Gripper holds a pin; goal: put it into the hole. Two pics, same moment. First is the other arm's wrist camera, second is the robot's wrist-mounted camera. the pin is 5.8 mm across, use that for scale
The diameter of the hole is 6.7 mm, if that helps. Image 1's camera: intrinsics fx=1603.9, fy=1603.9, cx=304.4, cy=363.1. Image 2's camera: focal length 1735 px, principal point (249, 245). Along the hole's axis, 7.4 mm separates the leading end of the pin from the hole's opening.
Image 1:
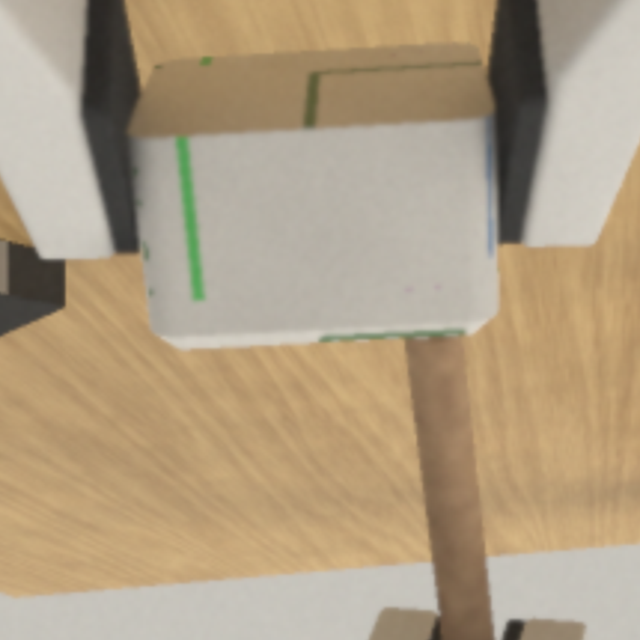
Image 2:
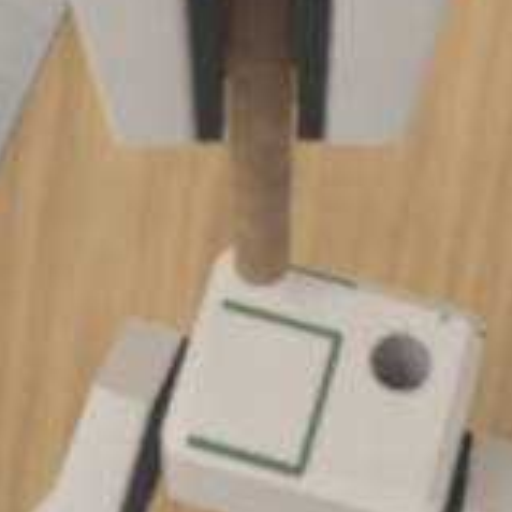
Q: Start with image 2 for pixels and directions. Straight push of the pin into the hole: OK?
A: Not yet. Tilt the pin's rear end 4 degrees right and 3 degrees towards the camera, pivoting on its tip. Shift the pin 17 mm right and 4 mm towards the camera. Then slide it straight in.
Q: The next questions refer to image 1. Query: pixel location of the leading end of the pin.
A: (432, 330)
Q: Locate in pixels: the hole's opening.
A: (253, 283)
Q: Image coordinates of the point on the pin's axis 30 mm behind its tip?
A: (460, 574)
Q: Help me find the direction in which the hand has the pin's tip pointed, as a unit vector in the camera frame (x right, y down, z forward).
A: [-0.14, -0.87, -0.46]
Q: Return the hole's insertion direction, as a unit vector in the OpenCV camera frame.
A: [-0.07, -0.90, -0.43]
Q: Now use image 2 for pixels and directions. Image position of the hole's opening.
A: (402, 360)
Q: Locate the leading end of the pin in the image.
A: (261, 262)
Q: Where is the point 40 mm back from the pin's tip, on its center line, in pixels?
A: (259, 50)
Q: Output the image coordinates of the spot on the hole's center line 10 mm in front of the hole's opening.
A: (414, 327)
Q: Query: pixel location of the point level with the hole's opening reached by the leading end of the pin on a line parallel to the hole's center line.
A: (257, 288)
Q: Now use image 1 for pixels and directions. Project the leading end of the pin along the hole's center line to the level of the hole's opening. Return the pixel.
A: (429, 260)
